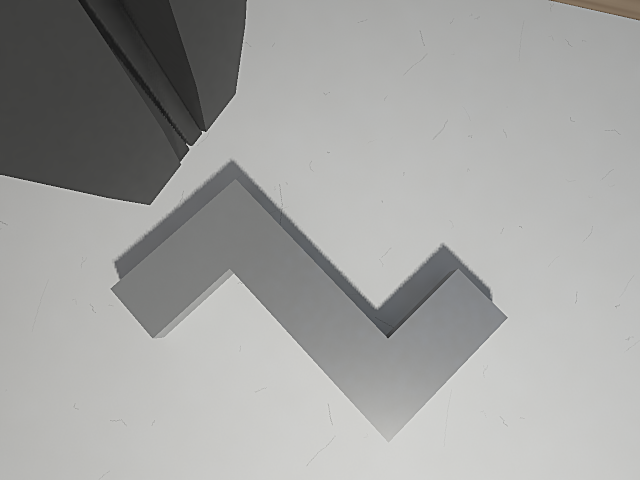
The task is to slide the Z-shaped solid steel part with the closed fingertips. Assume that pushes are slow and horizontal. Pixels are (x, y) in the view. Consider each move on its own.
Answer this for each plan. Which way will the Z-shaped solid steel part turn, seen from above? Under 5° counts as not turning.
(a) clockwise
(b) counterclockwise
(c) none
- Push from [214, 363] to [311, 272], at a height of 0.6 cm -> a
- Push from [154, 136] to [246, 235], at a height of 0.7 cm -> c
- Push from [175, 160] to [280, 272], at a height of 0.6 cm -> c
